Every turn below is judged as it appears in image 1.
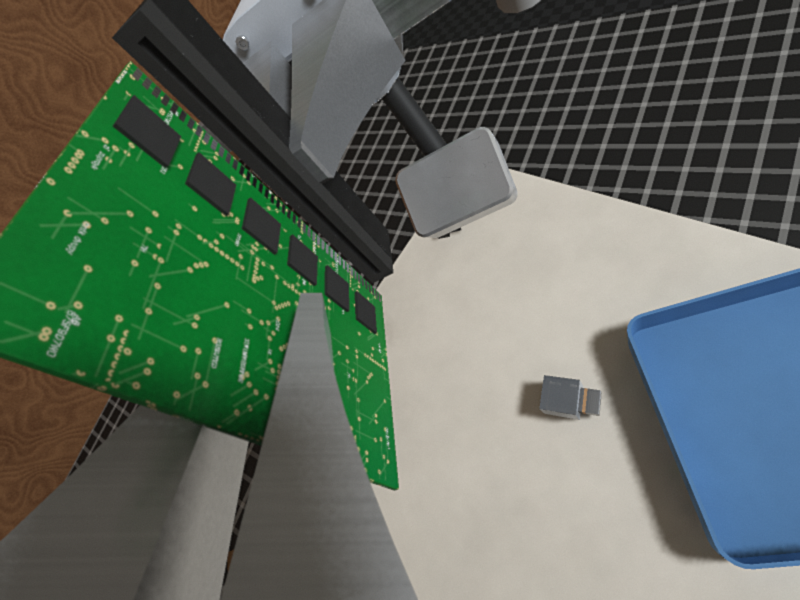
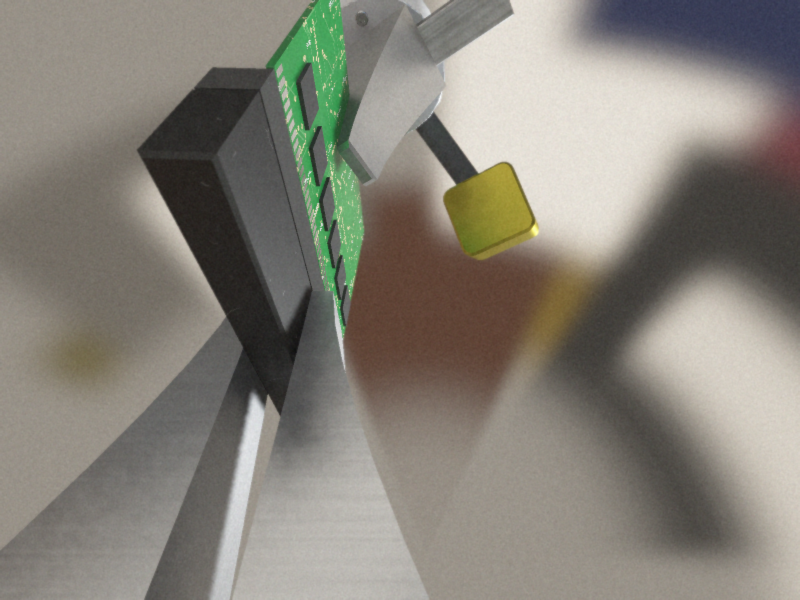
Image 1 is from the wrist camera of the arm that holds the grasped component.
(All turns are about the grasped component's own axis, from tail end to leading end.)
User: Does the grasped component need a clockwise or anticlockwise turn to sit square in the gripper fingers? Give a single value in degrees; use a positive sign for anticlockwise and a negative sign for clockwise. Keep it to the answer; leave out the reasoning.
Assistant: -31
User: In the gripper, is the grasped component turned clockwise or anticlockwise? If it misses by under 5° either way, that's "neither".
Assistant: anticlockwise
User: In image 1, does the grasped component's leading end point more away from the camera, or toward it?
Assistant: away
